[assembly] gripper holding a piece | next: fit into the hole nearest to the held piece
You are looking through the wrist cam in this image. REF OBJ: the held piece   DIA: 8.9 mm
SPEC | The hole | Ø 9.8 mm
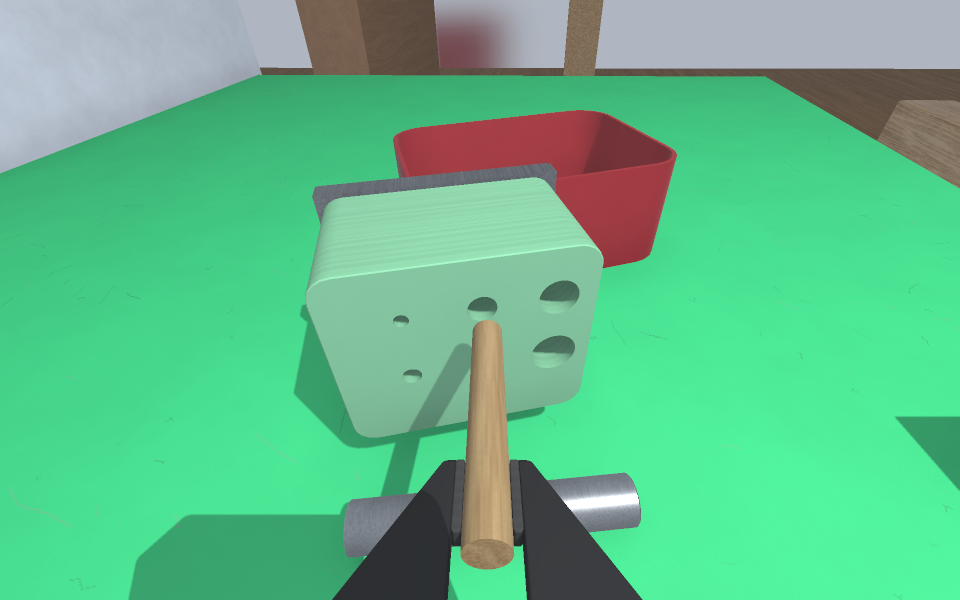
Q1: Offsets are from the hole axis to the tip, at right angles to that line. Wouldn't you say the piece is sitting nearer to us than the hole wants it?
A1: No
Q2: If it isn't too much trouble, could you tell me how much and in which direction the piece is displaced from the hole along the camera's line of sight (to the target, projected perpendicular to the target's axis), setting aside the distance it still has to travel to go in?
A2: 0.9 mm away from the camera
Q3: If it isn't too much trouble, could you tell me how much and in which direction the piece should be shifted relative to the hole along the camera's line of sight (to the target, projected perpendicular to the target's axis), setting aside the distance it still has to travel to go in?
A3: 0.9 mm toward the camera
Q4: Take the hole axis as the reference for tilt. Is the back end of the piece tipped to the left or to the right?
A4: left
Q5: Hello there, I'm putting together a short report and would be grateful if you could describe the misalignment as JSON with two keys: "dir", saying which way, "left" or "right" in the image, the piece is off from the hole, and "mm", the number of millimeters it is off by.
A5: {"dir": "left", "mm": 0.6}
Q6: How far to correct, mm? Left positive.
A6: -0.6 mm
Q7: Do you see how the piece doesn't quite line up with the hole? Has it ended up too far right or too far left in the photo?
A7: It's ended up too far left.
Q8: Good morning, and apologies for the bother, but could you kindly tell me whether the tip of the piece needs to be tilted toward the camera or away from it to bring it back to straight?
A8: Toward
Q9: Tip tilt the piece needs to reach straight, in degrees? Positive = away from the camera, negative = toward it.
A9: -12°
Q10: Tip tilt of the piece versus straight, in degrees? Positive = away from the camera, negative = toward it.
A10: +12°
